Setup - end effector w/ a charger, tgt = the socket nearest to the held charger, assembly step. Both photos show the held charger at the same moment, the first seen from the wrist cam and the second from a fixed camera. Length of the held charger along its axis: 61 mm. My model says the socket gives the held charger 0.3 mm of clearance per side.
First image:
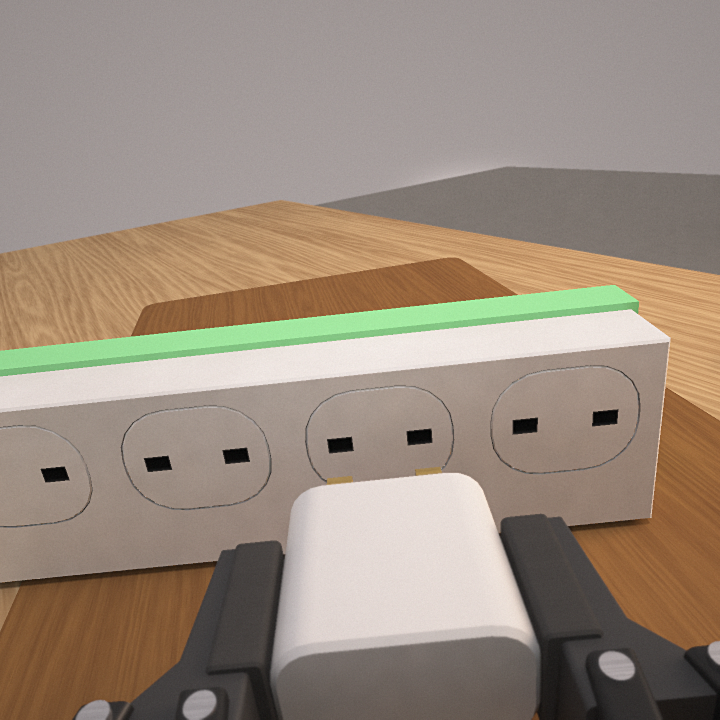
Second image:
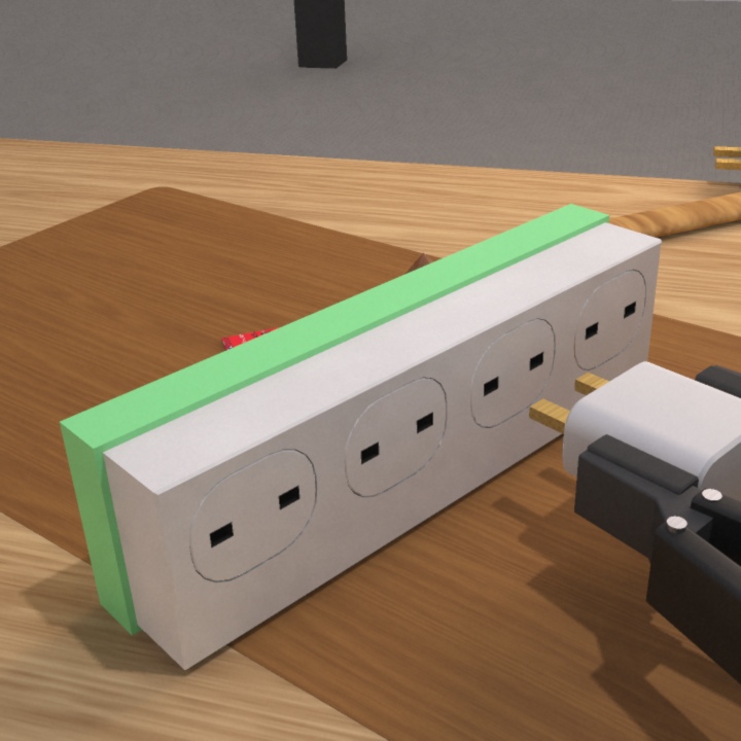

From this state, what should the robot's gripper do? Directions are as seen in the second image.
It's lined up and straight, so guide it straight in.
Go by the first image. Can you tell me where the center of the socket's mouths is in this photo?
(379, 441)
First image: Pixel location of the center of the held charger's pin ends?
(384, 478)
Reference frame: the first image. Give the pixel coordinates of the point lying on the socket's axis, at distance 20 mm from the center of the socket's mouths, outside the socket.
(384, 483)
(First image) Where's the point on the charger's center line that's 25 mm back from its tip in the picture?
(391, 545)
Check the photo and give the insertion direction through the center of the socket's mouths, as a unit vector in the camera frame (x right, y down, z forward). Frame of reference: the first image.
[-0.02, -0.40, 0.92]
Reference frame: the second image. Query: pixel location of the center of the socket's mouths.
(514, 373)
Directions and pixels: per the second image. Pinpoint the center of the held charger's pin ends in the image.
(558, 394)
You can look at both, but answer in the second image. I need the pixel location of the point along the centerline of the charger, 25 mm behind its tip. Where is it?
(626, 424)
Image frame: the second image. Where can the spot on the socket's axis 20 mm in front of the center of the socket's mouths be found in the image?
(564, 396)
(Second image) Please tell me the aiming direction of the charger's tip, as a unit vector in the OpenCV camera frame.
[-0.68, -0.35, 0.65]
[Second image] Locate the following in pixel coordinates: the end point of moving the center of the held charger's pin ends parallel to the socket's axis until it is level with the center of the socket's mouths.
(514, 374)
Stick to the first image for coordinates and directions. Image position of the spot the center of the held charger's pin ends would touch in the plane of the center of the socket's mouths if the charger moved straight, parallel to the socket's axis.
(380, 441)
